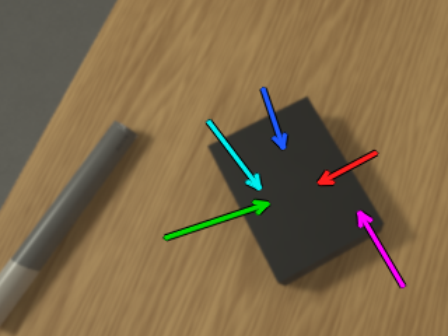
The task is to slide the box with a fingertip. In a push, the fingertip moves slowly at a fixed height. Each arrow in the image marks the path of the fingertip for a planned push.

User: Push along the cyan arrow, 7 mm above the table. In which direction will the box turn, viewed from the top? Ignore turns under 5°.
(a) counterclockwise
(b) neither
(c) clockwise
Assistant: a
